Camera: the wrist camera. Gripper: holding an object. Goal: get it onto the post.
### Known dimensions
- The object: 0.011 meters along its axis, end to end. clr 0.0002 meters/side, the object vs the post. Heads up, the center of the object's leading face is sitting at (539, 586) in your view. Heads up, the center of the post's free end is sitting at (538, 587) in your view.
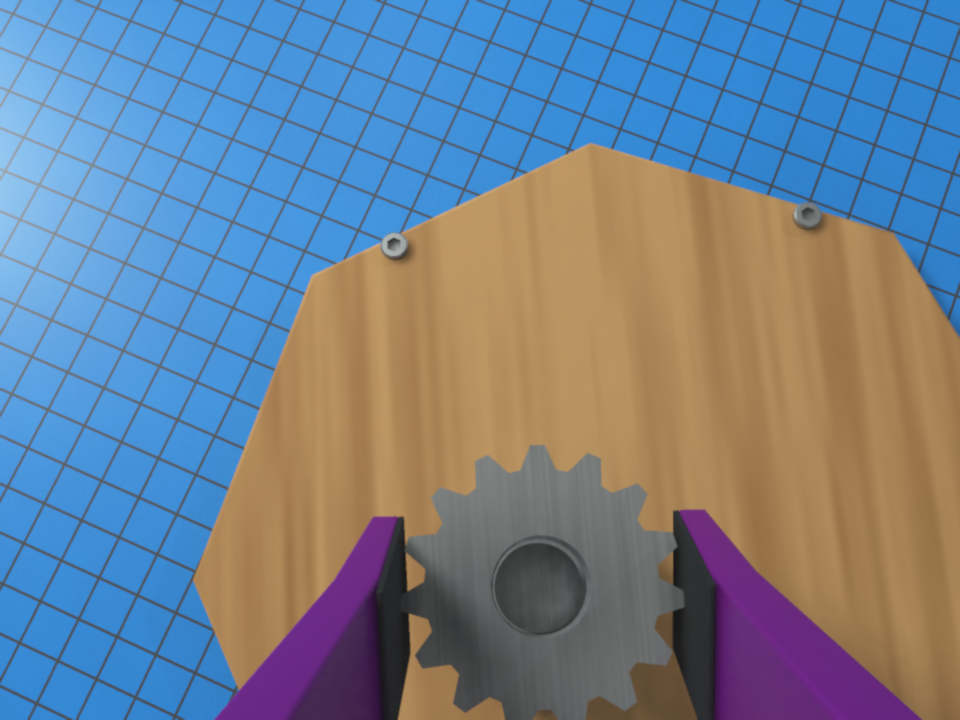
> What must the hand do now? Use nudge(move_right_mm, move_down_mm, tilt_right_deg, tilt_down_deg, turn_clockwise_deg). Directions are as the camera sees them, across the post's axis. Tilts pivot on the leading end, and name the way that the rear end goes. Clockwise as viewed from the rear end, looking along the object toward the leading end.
nudge(0.0, 0.1, 0, 0, 0)
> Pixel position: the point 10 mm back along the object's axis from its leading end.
(541, 586)
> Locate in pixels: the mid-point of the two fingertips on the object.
(539, 582)
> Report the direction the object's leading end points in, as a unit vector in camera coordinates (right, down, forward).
[0.03, 0.23, 0.97]
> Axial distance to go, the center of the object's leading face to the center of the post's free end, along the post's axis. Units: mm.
Unclear when looking along the axis: roughly 0 to 10 mm. A look from the side would help.
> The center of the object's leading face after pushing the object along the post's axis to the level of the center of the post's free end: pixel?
(538, 586)
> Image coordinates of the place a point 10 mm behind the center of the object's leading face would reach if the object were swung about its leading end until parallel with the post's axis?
(541, 586)
